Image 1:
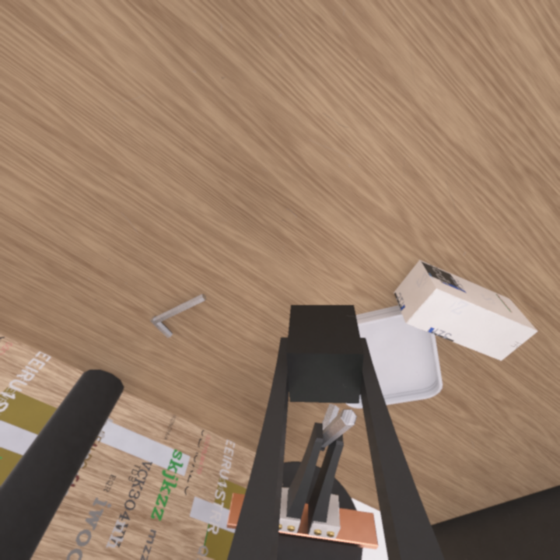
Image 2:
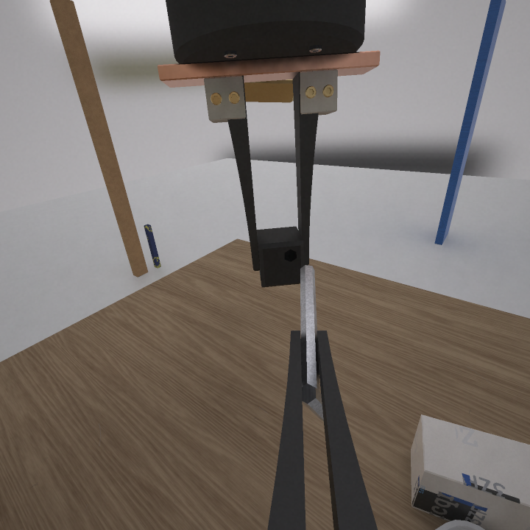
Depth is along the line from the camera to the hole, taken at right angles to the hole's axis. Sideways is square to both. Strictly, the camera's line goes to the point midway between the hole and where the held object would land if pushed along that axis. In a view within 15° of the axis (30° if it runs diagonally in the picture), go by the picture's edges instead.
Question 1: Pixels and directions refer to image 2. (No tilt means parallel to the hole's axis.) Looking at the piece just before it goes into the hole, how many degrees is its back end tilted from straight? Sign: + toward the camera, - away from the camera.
-18°
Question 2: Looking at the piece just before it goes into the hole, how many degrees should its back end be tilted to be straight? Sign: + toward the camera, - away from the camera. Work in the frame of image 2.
+18°
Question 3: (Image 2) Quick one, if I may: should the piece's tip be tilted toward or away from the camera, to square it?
Away
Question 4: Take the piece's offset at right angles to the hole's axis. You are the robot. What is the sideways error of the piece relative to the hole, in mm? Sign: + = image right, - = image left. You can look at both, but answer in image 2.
+5.4 mm
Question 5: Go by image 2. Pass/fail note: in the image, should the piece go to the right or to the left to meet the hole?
To the left
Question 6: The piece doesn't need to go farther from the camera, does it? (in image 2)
No, it doesn't.
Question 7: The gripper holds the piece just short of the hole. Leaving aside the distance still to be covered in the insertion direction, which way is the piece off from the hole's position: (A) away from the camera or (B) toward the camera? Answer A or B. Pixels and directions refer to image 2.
A
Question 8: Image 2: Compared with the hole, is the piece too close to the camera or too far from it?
Too far
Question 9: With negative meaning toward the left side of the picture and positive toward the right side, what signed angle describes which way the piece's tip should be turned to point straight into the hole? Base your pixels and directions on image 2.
-17°
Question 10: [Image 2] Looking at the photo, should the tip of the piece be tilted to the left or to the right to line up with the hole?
To the left.
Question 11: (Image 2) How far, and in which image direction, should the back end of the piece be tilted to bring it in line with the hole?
17° to the right
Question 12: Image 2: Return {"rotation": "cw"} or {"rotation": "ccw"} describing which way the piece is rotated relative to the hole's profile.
{"rotation": "ccw"}
